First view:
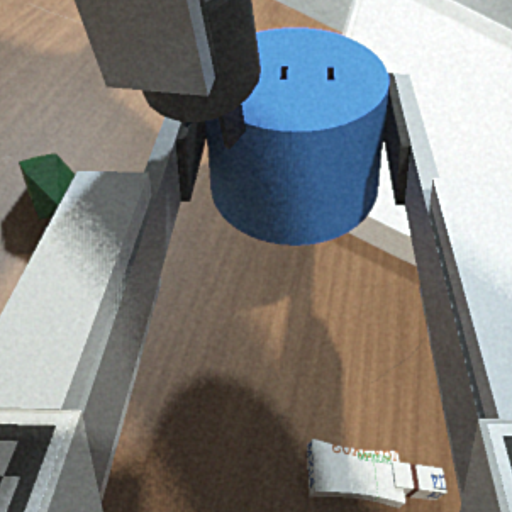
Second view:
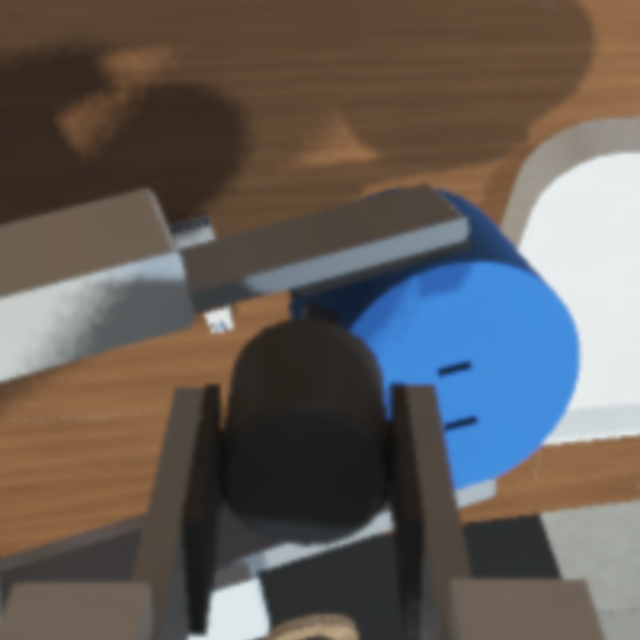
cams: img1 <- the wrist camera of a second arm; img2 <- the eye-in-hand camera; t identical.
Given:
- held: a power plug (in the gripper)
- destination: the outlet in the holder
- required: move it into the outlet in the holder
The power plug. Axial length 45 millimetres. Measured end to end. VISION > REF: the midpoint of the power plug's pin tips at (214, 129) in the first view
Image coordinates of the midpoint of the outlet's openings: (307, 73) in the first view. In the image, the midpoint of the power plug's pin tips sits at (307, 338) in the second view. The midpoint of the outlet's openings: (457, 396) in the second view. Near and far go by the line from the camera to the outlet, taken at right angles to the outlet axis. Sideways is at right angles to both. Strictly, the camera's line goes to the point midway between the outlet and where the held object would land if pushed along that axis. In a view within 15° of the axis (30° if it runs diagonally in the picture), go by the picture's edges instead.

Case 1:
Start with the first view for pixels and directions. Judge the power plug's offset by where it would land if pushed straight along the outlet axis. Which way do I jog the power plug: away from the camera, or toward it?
away
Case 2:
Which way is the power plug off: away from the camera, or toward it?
toward
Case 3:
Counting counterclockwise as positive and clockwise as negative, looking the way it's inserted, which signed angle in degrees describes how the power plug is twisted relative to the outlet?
-32°
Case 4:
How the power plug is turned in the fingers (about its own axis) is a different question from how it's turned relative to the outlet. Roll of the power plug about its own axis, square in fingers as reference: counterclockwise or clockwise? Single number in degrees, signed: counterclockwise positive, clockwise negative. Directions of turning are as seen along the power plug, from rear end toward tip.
-23
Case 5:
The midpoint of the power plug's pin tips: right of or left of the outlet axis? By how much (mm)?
Left, 23.7 mm
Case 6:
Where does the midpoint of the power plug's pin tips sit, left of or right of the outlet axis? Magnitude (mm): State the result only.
Left, 23.7 mm
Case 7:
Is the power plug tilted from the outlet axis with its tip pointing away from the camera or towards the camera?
Away
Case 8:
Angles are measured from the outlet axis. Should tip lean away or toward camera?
toward
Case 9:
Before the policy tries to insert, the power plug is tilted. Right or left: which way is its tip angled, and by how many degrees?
Right, 5 degrees
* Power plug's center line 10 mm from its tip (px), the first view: (207, 99)
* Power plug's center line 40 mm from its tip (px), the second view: (305, 461)
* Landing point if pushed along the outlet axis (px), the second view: (306, 334)
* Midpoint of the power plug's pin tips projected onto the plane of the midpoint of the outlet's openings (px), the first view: (214, 133)
